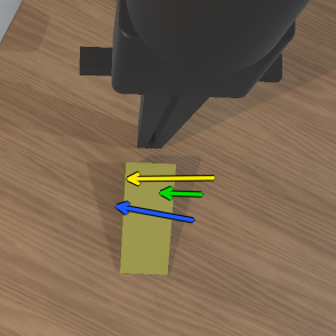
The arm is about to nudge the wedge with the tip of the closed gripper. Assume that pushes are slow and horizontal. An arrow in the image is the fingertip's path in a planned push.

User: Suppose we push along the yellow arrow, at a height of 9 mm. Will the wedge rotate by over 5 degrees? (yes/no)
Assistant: yes

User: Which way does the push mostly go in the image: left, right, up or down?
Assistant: left
